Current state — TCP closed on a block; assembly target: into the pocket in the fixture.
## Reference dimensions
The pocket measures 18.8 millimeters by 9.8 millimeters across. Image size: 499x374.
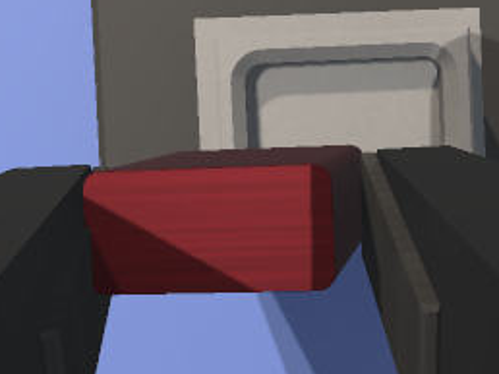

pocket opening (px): (347, 111)
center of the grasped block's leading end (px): (267, 196)
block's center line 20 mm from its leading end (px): (211, 228)
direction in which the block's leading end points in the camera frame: [0.12, -0.03, 0.99]

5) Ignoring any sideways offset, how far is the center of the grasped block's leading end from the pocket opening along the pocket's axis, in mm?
Can't tell exactly from nearly end-on: about 1 to 12 mm. A side view would settle it.
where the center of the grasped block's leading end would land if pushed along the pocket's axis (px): (267, 192)
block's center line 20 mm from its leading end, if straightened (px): (270, 227)

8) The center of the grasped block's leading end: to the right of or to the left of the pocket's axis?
left

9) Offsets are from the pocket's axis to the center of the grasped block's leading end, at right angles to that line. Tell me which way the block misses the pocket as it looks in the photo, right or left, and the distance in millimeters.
Left, 7.4 millimeters

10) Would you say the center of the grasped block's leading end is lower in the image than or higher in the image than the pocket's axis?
lower

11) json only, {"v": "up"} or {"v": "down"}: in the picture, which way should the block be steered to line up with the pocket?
{"v": "up"}
